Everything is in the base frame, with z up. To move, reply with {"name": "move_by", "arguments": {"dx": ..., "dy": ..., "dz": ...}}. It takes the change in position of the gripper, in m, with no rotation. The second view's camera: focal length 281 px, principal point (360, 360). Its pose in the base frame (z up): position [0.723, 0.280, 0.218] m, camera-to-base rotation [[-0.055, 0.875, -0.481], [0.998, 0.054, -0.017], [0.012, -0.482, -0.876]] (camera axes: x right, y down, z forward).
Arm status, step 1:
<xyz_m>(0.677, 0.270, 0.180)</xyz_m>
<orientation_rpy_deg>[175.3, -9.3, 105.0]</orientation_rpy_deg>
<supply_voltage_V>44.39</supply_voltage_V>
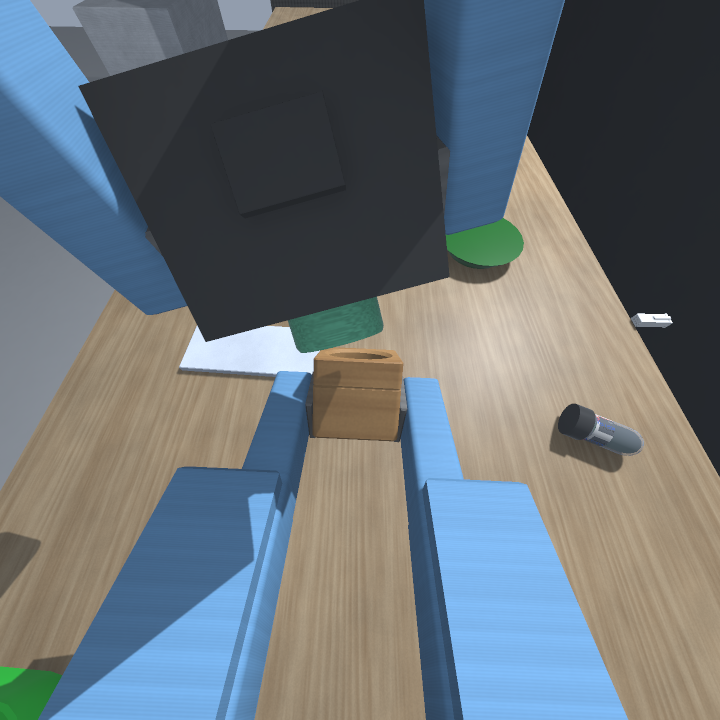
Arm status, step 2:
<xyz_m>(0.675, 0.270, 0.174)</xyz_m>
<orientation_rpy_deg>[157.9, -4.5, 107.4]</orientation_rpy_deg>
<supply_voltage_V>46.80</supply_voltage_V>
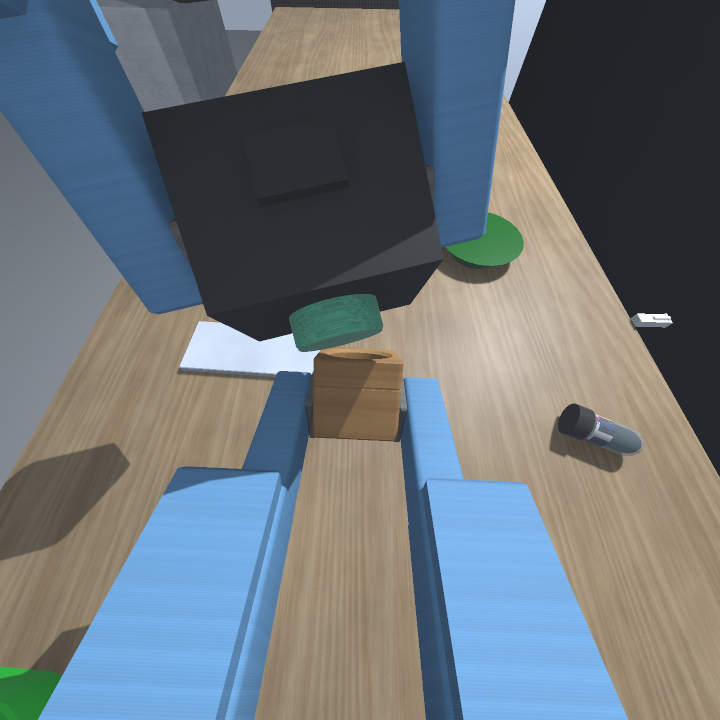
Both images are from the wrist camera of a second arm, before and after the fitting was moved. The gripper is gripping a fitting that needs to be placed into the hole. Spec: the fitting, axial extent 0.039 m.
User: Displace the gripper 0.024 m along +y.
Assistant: {"name": "move_by", "arguments": {"dx": 0.000, "dy": 0.024, "dz": 0.000}}

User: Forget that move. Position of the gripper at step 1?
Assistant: (0.677, 0.270, 0.180)
